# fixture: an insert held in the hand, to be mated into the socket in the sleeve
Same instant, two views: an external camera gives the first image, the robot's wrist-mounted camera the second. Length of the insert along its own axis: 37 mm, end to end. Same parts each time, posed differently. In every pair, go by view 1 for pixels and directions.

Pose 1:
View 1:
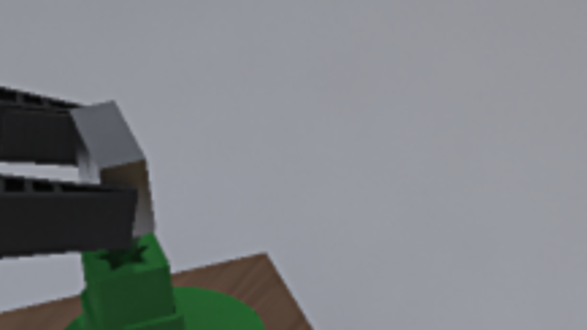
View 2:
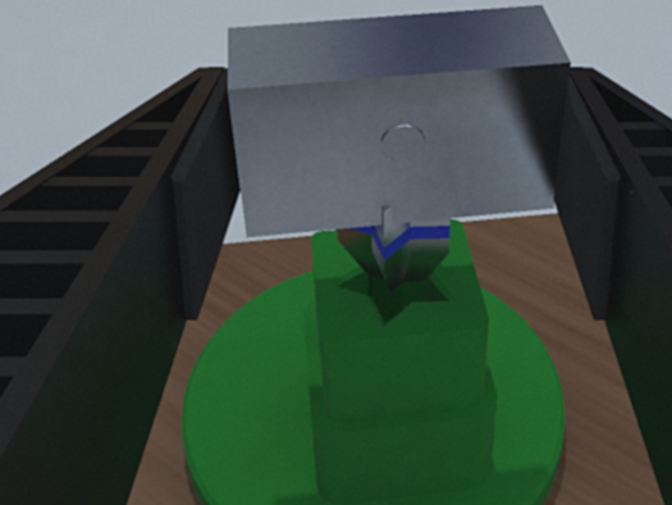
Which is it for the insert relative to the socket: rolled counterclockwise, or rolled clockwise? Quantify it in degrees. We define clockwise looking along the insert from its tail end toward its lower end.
0.0 degrees
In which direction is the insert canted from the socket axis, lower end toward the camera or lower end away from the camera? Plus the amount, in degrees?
0.2 degrees toward
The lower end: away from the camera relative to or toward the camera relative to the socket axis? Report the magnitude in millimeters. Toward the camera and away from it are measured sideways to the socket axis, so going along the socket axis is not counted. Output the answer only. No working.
0.1 mm toward

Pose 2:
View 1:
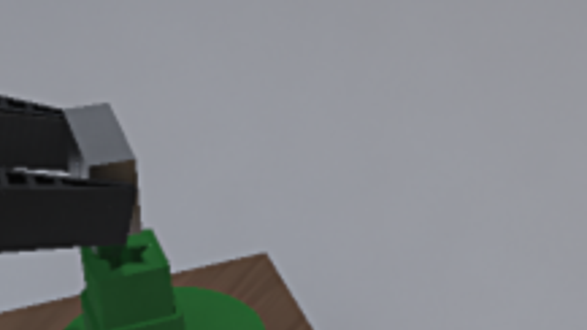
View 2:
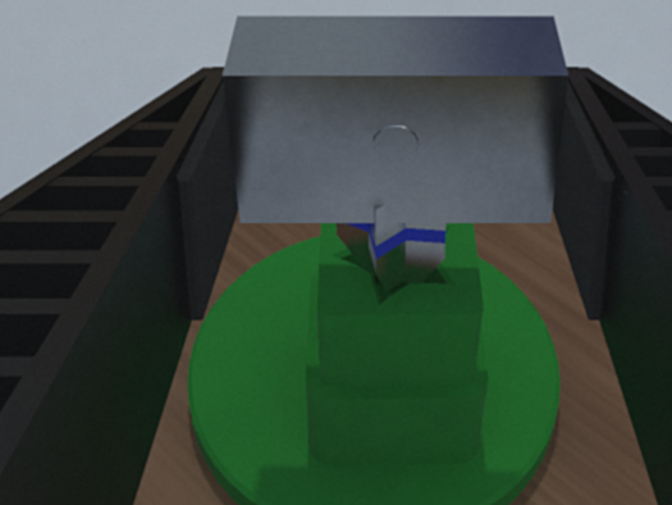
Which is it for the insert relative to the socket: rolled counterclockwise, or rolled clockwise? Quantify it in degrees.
1.6 degrees clockwise
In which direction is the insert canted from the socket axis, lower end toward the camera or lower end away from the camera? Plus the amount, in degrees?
2.0 degrees toward
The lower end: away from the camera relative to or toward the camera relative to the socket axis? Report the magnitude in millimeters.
0.0 mm

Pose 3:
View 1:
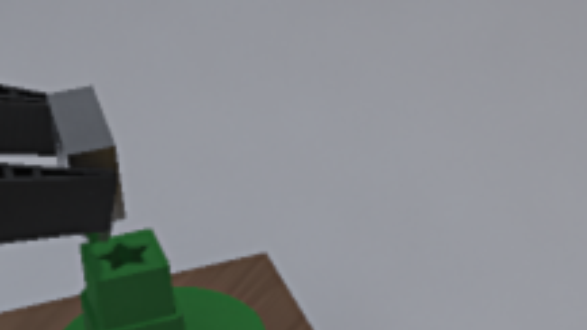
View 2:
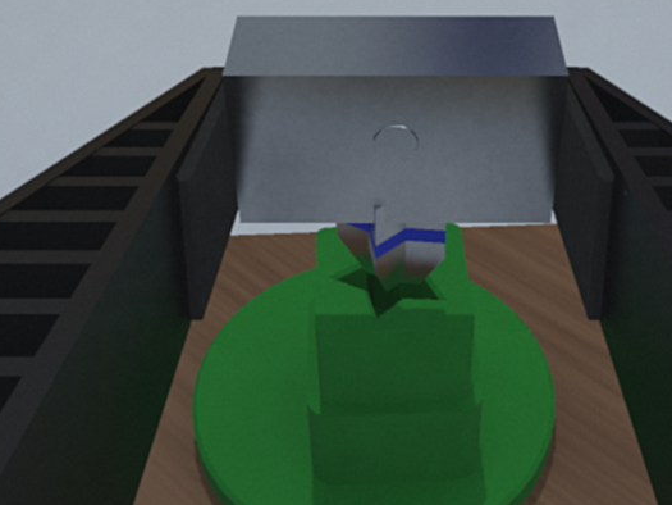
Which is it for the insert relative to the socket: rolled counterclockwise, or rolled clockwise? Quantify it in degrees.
3.0 degrees clockwise
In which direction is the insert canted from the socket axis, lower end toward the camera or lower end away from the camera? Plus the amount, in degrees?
0.0 degrees
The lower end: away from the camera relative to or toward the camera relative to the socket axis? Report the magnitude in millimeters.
1.2 mm toward
